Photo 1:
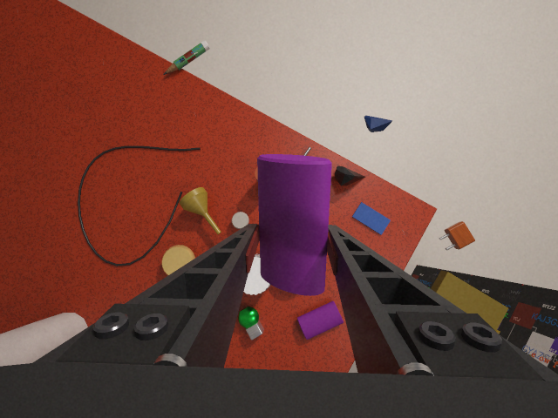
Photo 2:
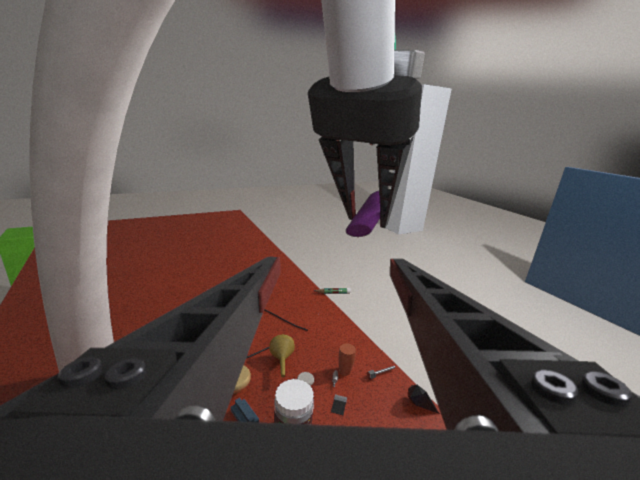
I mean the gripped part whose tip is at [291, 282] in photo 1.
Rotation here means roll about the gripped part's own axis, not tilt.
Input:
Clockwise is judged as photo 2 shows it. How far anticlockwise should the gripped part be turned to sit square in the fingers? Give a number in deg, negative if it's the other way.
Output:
-30
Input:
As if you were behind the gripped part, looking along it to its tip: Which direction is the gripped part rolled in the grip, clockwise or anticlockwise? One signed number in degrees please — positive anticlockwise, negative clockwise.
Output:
-30
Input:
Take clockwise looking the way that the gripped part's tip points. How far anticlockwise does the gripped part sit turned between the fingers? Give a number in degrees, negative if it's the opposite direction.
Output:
-30
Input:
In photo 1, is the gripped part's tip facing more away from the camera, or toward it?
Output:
Away
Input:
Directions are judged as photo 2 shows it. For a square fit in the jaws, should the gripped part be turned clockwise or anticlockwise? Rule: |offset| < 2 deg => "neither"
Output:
Clockwise
